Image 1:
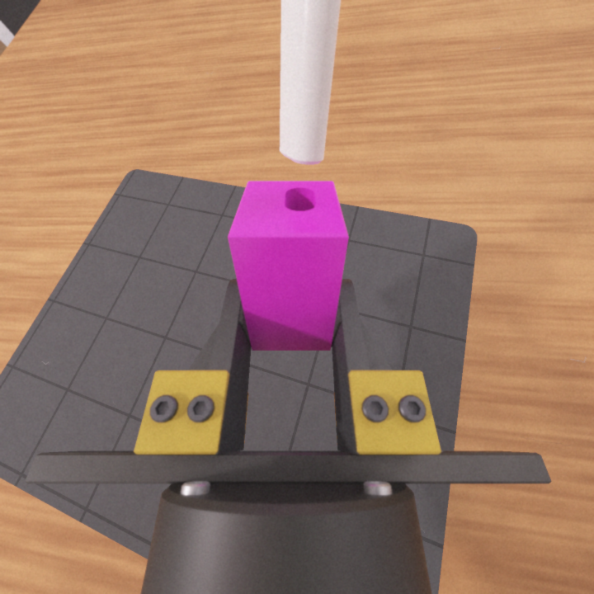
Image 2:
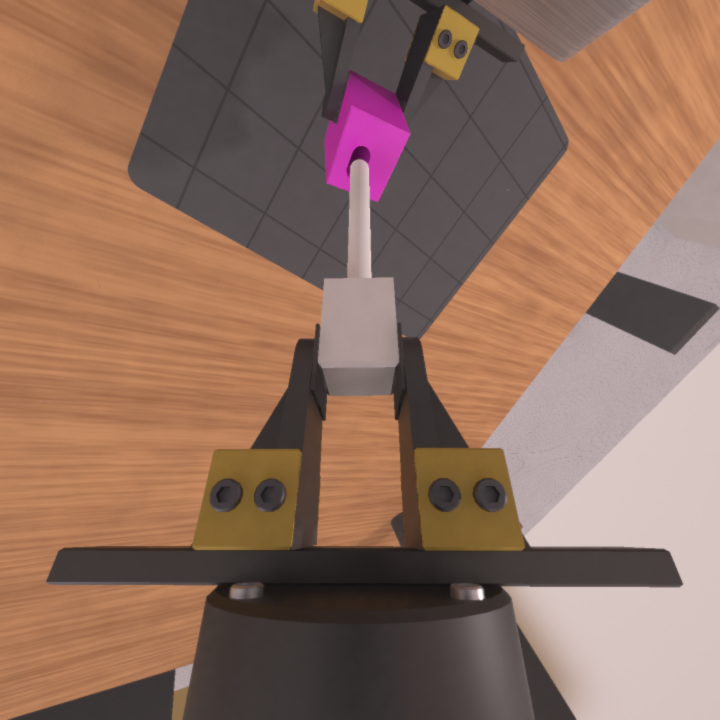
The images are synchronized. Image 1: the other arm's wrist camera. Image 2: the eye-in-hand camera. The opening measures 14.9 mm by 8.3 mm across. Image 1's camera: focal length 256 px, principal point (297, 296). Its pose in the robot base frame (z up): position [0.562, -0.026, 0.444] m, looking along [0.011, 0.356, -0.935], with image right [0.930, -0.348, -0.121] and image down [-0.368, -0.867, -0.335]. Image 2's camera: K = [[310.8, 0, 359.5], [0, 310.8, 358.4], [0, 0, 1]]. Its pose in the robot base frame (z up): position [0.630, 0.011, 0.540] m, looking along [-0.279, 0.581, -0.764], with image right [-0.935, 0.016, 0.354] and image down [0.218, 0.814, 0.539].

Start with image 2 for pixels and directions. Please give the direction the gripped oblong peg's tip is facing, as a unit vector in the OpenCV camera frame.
[0.00, -0.87, 0.49]
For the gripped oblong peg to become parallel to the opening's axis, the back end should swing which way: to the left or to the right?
Right
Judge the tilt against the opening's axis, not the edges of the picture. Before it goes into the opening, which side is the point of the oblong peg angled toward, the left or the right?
It's angled toward the right.
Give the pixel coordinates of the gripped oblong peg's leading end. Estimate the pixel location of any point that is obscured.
(359, 176)
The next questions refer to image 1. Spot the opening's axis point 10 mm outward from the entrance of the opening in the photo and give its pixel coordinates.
(300, 158)
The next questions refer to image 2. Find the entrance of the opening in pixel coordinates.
(358, 164)
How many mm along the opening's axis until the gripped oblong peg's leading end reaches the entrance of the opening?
10.0 mm
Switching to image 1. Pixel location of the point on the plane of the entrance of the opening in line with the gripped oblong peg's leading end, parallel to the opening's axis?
(300, 198)
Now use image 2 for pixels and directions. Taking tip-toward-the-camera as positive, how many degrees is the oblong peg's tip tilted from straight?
2 degrees
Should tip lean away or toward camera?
away
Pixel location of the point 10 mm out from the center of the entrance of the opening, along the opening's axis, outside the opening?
(360, 175)
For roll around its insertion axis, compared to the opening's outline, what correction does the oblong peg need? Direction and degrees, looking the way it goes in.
Clockwise 24°
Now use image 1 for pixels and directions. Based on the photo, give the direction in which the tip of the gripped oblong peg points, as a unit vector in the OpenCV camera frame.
[-0.05, 0.77, 0.64]
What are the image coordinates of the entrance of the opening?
(300, 198)
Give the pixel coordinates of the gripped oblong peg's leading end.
(300, 158)
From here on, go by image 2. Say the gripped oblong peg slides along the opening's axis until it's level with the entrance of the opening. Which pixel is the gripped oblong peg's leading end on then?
(357, 164)
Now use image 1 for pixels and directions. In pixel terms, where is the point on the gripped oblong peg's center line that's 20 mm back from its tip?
(307, 43)
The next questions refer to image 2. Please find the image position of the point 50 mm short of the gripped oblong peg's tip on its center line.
(359, 259)
